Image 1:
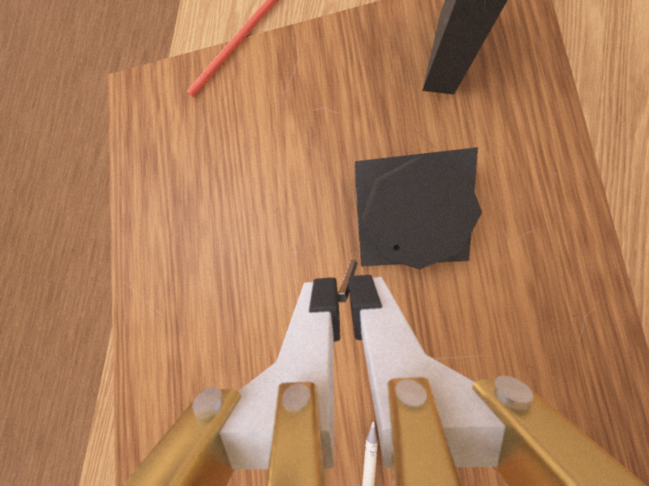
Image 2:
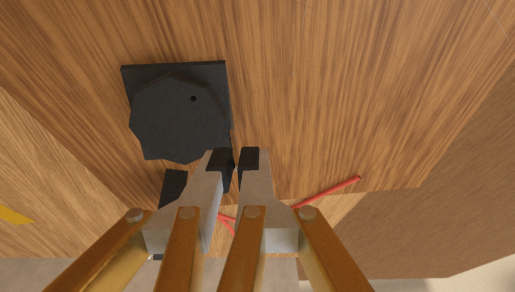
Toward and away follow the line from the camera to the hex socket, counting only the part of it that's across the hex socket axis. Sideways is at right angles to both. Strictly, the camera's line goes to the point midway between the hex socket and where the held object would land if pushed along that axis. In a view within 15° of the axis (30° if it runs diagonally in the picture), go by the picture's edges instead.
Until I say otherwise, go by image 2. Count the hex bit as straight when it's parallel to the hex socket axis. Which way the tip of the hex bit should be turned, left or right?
It should be turned to the right.
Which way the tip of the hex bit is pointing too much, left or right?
It points too much to the left.
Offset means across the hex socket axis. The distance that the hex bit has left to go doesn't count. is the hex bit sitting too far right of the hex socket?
yes
